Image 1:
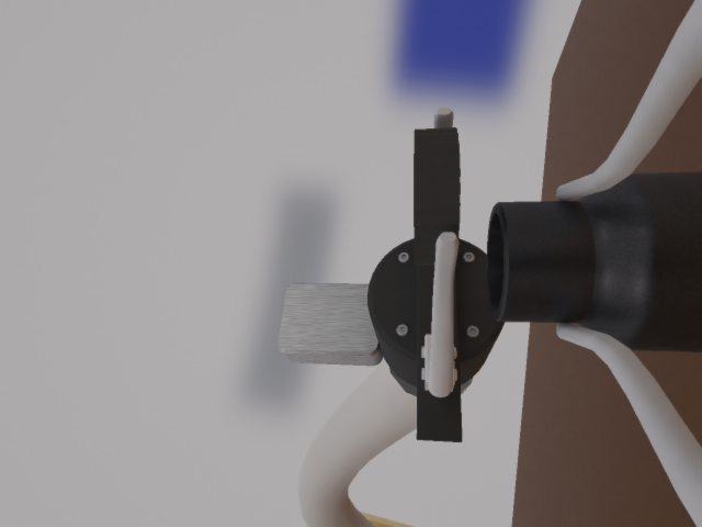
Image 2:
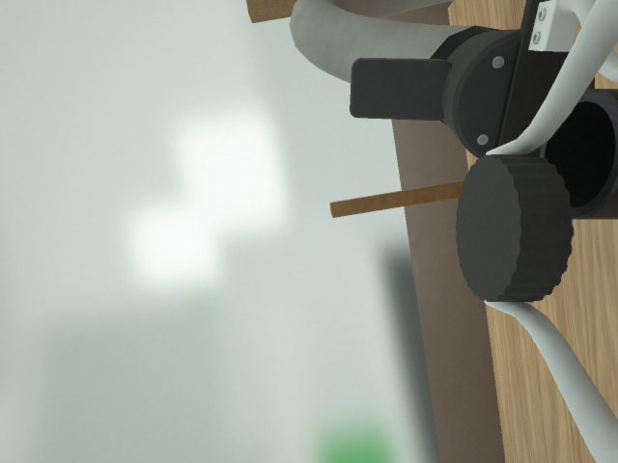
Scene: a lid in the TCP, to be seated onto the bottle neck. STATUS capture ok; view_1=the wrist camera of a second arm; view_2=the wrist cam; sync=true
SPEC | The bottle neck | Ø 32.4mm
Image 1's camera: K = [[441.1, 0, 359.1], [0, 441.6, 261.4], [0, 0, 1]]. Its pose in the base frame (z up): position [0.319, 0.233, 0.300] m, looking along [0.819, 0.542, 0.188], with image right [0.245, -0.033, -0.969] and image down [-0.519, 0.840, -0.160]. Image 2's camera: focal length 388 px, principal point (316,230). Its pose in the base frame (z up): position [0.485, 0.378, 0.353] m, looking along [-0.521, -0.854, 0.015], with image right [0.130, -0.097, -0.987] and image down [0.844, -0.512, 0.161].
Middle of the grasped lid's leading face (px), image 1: (454,197)
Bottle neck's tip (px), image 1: (494,261)
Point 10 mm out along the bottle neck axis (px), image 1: (457,261)
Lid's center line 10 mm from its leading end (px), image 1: (419,198)
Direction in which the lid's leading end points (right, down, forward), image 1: [0.99, 0.00, -0.14]
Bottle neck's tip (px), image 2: (574,156)
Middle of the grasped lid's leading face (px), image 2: (525,228)
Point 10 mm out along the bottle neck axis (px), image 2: (535,155)
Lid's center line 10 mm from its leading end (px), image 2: (487,228)
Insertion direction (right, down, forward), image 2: [1.00, 0.00, 0.01]
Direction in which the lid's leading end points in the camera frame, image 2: [1.00, 0.00, 0.01]
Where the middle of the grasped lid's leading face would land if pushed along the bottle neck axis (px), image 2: (563,228)
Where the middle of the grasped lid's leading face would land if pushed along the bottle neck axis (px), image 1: (492,196)

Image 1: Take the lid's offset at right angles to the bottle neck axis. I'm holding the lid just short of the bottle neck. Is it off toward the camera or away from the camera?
It's off away from the camera.

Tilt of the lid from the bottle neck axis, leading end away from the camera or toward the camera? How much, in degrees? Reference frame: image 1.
0.0 deg

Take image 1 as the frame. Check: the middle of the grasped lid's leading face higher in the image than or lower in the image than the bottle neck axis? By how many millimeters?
18.0 mm higher

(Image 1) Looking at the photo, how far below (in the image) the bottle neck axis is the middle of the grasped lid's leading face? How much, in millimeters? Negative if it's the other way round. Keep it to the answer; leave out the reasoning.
-18.0

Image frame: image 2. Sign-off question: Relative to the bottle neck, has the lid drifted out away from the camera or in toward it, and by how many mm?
Out away from the camera, 2.4 mm

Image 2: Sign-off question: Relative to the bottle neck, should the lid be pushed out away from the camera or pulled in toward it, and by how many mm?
In toward the camera, 2.4 mm
